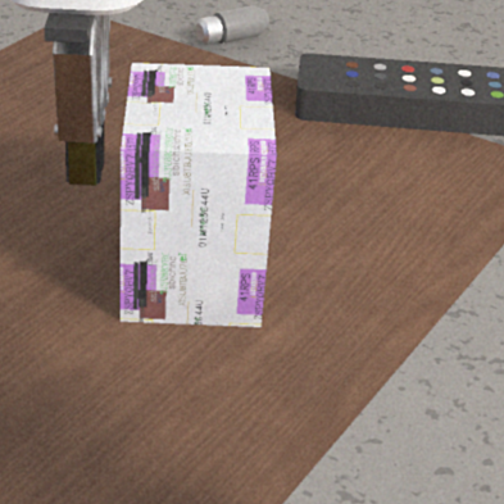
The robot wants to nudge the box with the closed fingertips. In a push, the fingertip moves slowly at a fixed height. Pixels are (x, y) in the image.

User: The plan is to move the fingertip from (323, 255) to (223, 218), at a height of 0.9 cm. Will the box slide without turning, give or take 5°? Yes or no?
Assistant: No
